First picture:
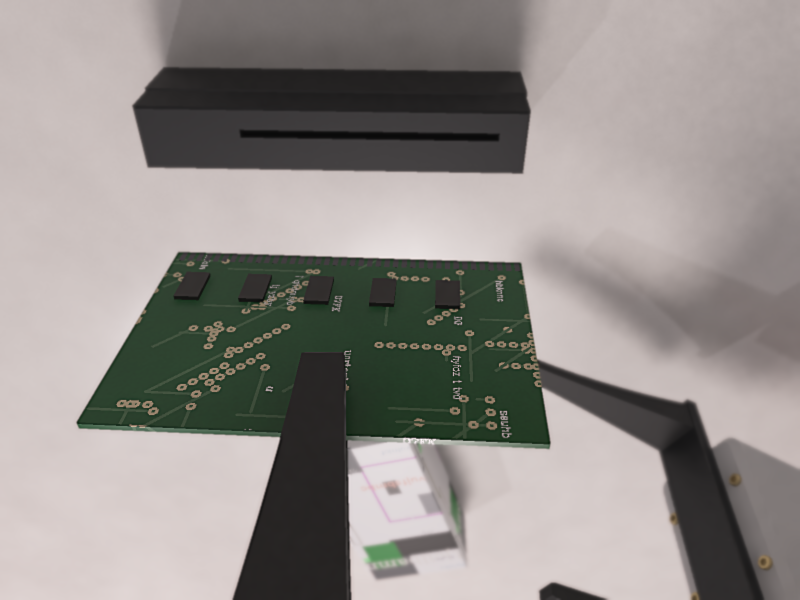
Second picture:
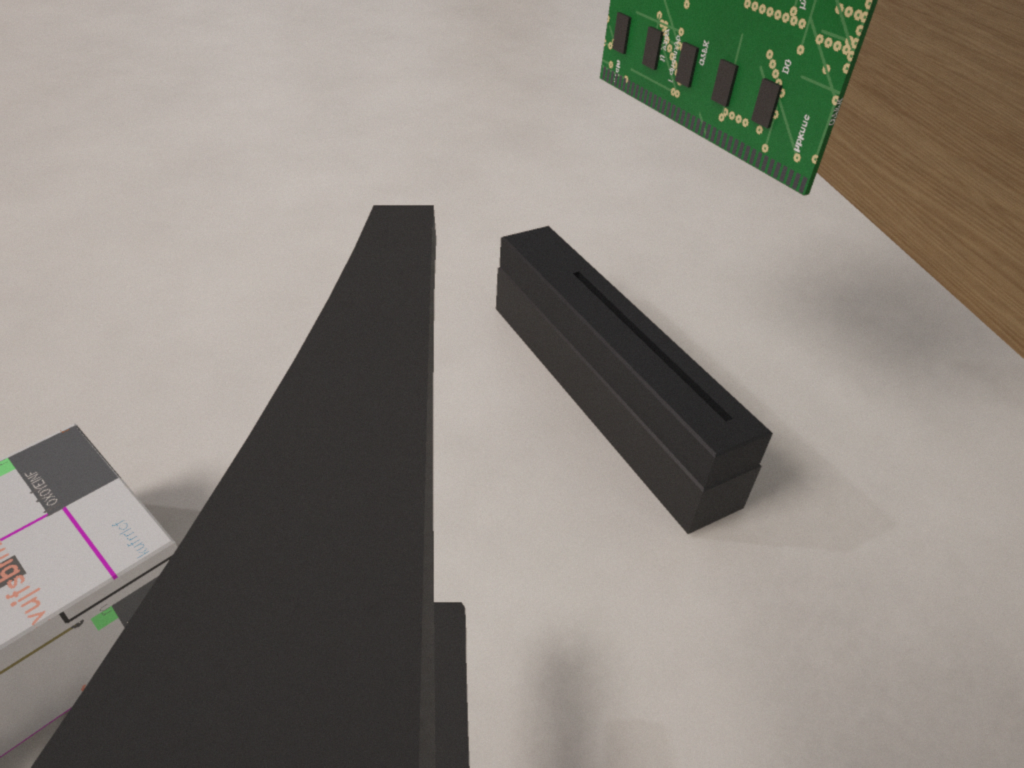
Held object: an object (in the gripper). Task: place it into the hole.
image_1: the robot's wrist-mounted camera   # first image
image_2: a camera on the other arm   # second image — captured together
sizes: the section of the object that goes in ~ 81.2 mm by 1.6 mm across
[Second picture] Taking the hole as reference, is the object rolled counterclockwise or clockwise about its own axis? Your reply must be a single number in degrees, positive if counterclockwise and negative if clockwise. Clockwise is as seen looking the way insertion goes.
0
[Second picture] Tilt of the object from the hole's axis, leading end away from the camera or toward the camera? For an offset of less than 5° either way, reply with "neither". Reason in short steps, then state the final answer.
Leading end at (689, 128)
30 mm back along its center line: (718, 0)
If it were straight, that would be at (717, 1)
The difference has a component of 1.2 px away from the camera
At about 1.15 px/mm, that's 1.2 / 1.15 = 1.0 mm
Its back end leans asin(1.0 / 30) = 2° that way, so its leading end points toward the camera
Answer: neither
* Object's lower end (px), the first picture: (348, 259)
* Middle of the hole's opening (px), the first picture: (369, 135)
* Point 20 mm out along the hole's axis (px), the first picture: (364, 164)
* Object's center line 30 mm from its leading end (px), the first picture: (330, 340)
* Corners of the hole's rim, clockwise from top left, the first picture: (241, 129), (497, 133), (496, 141), (242, 137)
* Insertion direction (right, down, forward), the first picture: [0.03, -0.61, 0.79]
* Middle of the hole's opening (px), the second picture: (644, 338)
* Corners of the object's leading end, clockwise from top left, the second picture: (602, 80), (607, 80), (802, 191), (797, 192)
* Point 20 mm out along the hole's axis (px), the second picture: (655, 286)
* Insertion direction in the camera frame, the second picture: [-0.05, 0.74, 0.67]
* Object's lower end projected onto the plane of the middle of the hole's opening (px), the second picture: (643, 337)
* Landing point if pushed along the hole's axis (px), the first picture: (368, 136)
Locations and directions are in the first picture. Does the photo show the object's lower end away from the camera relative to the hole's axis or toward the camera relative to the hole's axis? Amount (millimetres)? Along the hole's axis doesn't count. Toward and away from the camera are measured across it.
Away, 0.2 mm
